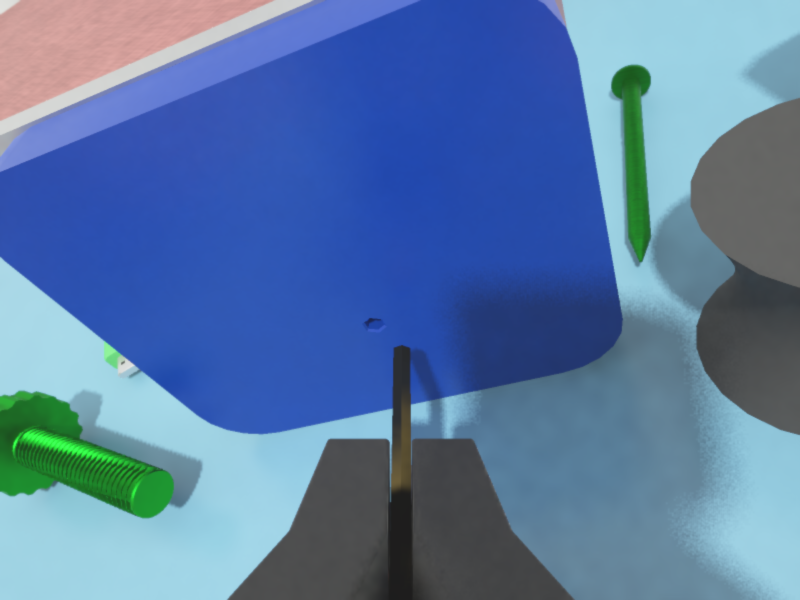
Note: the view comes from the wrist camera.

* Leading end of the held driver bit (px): (401, 349)
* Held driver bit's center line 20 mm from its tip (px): (401, 465)
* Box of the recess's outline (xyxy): [365, 319, 383, 331]
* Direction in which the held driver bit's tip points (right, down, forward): [0.01, -0.77, 0.64]
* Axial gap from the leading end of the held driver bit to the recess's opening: 6.7 mm
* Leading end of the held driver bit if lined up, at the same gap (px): (373, 356)
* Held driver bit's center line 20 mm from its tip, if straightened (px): (402, 463)
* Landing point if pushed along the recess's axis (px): (401, 318)
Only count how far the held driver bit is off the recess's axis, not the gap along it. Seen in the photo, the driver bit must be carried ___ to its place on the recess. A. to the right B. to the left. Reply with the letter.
B
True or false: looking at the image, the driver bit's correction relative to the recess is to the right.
False
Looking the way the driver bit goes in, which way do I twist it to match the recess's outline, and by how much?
Counterclockwise, 21°
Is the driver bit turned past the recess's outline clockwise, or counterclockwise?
clockwise
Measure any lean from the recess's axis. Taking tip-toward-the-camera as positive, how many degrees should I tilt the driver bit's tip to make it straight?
-2 degrees
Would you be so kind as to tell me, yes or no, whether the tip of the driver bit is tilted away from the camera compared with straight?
No
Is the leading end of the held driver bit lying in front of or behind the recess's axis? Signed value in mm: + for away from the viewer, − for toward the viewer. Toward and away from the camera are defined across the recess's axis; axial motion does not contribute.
-2.1
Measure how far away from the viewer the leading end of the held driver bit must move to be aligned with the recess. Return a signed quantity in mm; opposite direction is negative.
+2.1
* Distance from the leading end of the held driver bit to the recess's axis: 5.1 mm
